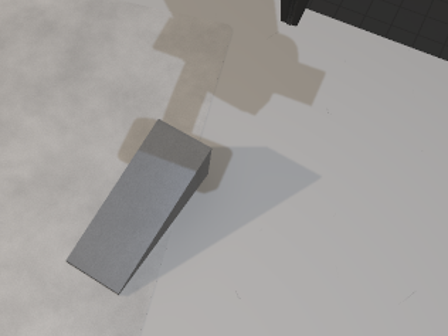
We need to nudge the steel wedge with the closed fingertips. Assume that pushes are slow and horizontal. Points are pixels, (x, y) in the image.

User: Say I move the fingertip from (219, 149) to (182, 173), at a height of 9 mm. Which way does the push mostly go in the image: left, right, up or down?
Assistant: left

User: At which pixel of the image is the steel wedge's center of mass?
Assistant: (152, 192)

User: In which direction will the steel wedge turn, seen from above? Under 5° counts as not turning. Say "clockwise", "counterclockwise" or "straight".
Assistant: straight
